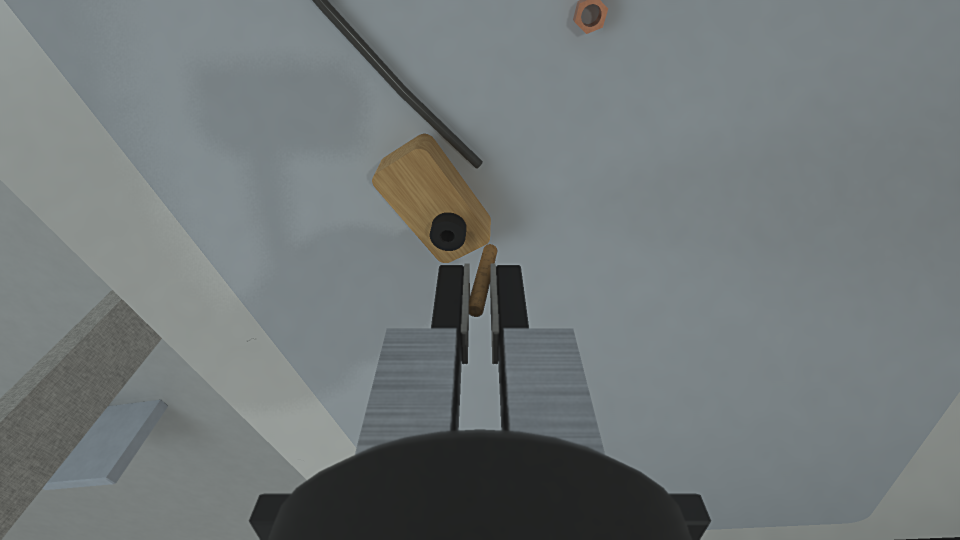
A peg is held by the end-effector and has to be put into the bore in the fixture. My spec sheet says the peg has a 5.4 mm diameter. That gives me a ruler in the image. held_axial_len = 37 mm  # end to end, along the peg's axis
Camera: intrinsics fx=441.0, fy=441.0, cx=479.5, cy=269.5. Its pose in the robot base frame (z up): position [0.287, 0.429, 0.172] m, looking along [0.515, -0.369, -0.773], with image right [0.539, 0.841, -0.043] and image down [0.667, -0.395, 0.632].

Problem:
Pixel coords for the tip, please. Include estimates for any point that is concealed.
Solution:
(490, 249)
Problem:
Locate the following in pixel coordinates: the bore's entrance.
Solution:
(447, 236)
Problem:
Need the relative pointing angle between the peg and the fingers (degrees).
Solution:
9°
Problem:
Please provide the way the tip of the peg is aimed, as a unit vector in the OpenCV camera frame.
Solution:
[0.16, -0.57, 0.81]
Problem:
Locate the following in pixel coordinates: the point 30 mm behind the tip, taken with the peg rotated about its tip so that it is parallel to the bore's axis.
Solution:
(488, 303)
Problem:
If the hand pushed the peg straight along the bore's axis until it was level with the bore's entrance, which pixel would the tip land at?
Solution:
(491, 228)
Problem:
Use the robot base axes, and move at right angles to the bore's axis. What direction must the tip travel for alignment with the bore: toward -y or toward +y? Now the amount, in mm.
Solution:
-y, 17.9 mm
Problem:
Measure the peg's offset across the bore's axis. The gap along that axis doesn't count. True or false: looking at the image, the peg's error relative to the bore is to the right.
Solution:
True
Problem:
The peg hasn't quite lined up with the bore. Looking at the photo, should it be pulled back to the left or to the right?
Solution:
It should be pulled back to the left.
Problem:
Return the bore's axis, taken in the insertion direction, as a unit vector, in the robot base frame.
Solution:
[0.00, 0.00, -1.00]
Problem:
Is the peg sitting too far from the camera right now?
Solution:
No
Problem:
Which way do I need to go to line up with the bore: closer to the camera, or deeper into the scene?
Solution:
Deeper into the scene.
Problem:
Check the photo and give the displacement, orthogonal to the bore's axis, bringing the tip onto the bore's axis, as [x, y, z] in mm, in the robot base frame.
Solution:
[-5.7, -17.9, 0.0]
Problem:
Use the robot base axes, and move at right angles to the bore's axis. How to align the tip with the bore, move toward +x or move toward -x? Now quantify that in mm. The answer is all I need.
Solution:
-x, 5.7 mm
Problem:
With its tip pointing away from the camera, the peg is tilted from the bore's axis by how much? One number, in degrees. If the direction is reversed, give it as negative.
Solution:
+3
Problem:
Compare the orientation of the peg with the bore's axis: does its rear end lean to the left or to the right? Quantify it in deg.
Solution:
Left, 7°
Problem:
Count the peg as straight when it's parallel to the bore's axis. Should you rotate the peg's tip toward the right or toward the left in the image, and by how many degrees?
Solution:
Toward the left, 7°
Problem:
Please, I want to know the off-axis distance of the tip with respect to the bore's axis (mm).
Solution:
18.8 mm
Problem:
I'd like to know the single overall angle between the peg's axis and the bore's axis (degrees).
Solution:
8°
